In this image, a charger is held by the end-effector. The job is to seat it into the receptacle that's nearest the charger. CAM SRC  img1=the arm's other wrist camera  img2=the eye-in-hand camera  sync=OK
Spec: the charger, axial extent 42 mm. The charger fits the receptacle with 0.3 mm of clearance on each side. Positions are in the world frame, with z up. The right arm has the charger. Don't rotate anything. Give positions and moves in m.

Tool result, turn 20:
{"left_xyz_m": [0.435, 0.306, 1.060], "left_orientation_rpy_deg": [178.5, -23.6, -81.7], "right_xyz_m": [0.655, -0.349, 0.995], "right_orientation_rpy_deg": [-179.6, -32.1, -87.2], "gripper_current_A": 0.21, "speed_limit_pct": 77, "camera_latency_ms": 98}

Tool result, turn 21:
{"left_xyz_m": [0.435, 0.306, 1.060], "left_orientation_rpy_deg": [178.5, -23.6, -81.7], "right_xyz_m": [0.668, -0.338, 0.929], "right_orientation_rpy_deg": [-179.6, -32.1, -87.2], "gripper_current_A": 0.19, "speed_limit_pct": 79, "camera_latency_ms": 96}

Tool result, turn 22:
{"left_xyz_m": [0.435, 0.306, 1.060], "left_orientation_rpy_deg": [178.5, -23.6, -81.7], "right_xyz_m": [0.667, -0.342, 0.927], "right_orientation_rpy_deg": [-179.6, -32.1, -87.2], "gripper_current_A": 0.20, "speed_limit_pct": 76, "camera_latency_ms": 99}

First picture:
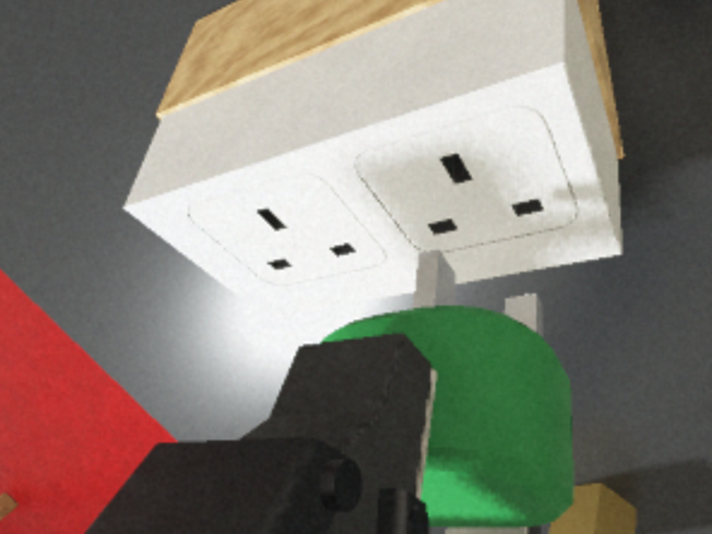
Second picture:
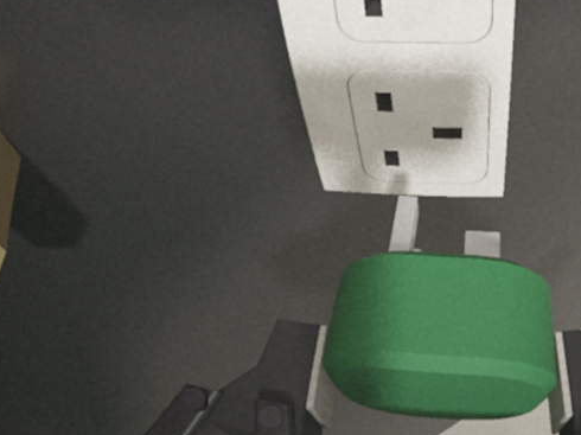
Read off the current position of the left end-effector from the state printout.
[0.435, 0.306, 1.060]
